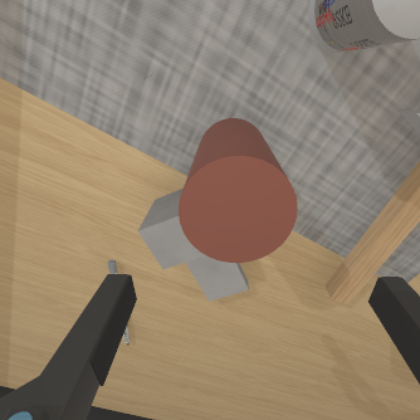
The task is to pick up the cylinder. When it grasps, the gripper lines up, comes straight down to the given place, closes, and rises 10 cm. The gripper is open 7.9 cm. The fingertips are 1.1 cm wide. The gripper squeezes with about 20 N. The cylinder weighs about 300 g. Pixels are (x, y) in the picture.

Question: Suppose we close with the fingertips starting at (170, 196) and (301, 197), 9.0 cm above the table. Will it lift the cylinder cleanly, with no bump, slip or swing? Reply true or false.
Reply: true
